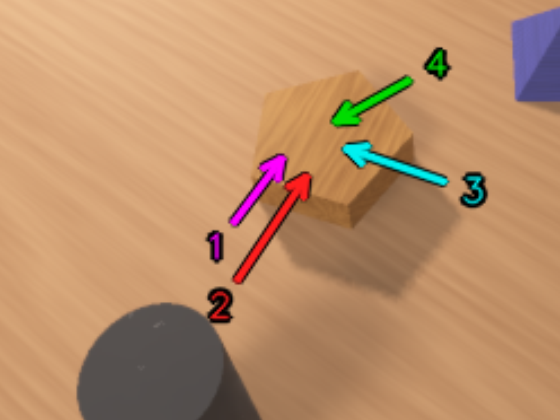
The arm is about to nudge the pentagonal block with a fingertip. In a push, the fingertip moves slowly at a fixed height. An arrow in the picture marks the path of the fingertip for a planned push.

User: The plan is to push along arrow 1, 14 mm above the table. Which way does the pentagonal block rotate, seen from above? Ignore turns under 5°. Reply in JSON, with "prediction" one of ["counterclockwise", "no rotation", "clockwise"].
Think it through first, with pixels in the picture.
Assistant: The push goes from (234, 222) to (281, 158).
In the picture, it goes mostly up.
The center of mass is at (329, 146). Projected to the push's height, it's at (328, 142).
The push's line passes left of the center of mass.
Pushing up, left of the center of mass, turns it clockwise.
Answer: {"prediction": "clockwise"}
